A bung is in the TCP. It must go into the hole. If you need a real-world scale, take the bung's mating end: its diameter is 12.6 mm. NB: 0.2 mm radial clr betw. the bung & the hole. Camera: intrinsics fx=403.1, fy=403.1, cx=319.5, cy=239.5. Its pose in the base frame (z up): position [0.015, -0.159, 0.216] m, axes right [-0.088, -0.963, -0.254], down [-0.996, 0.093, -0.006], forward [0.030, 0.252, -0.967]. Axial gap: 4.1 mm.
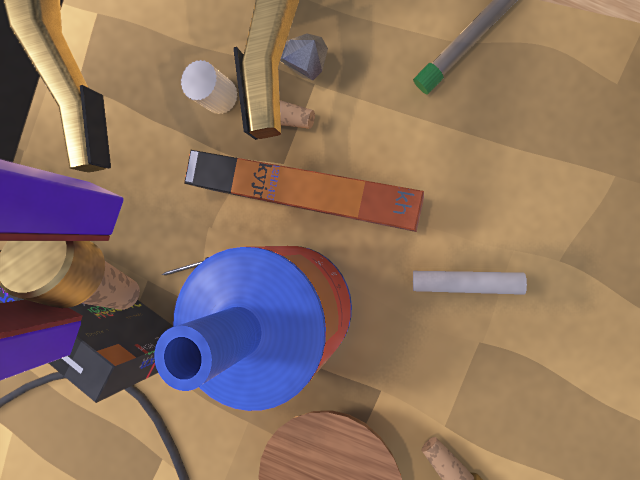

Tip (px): [124, 293]
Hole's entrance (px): [182, 358]
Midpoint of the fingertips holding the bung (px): [78, 269]
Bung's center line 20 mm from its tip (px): [82, 277]
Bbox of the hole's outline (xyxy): [164, 336, 201, 379]
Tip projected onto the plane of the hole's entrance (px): [133, 292]
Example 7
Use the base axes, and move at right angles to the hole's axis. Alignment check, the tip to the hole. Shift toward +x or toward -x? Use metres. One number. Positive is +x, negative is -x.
-0.0209
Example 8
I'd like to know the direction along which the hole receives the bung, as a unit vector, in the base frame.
[0.00, 0.00, -1.00]
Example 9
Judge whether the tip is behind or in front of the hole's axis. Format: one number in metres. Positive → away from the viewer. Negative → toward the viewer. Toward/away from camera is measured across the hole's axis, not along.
+0.0107
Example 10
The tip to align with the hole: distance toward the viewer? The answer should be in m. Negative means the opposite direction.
+0.0107
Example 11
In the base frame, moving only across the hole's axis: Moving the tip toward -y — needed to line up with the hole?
Yes
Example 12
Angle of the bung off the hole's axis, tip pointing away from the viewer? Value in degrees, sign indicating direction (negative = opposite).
+15
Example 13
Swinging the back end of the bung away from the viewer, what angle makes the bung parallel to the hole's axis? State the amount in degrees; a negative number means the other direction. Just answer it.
+15
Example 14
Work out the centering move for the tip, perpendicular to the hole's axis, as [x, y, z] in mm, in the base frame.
[-20.9, -15.5, 0.0]
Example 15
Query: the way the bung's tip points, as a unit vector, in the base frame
[-0.32, 0.18, -0.93]
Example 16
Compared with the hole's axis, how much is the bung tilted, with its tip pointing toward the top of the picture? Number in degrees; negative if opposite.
-16
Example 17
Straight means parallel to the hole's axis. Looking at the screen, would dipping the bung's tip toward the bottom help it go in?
No
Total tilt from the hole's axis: 22°
